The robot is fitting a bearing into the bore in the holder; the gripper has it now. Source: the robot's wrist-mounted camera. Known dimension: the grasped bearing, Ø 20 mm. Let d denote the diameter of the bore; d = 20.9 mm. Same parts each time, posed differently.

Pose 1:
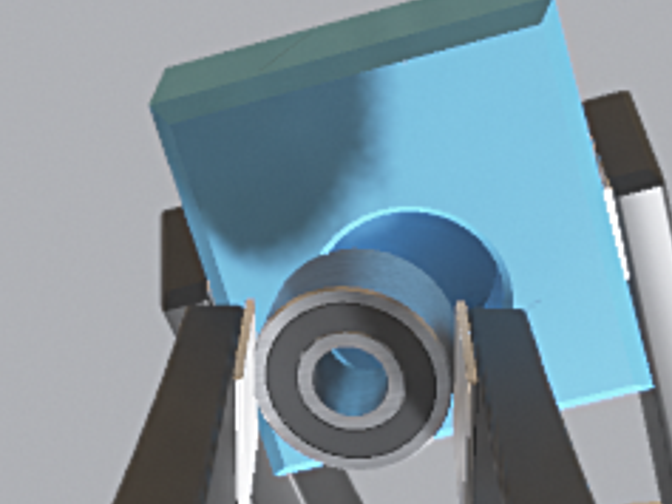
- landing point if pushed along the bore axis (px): (362, 301)
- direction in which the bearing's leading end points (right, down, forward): [0.18, -0.27, 0.95]

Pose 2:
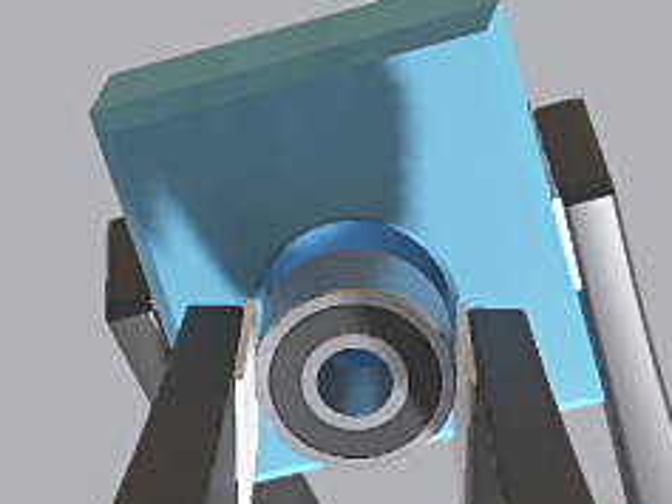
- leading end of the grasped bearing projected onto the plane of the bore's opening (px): (355, 313)
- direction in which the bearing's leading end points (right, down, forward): [0.05, -0.28, 0.96]

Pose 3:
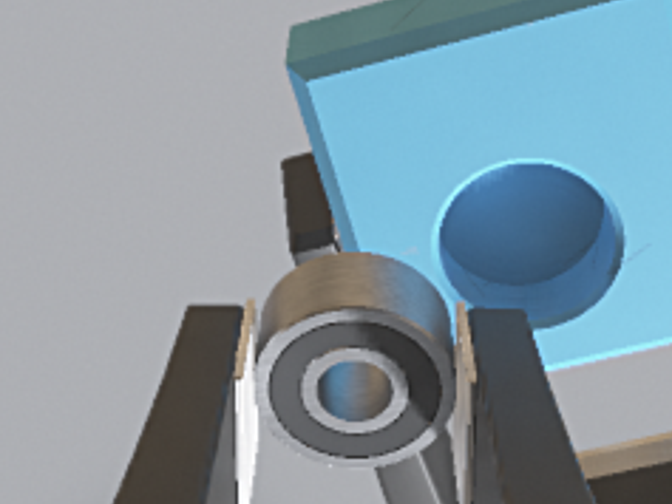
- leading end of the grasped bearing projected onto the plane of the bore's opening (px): (356, 239)
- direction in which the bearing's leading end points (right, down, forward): [0.05, -0.44, 0.90]

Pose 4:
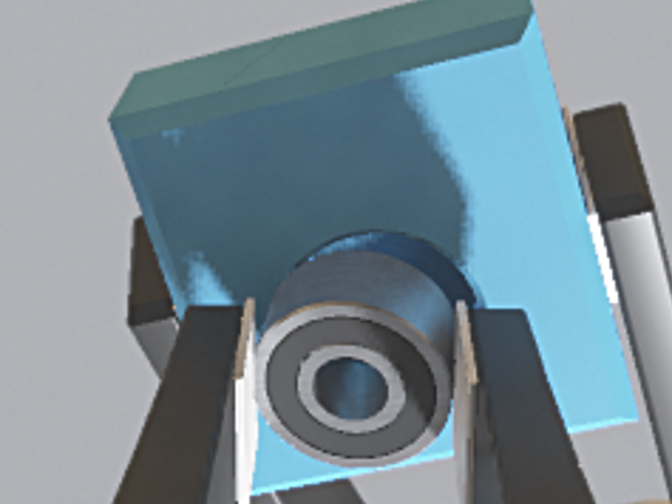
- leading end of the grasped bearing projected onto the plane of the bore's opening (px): (363, 326)
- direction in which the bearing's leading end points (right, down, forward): [0.17, -0.40, 0.90]

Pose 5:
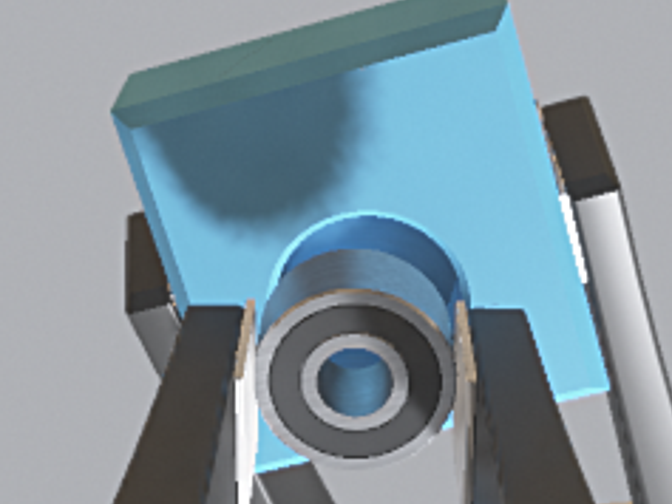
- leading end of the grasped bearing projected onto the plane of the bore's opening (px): (355, 294)
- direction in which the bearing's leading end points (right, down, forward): [0.05, -0.28, 0.96]
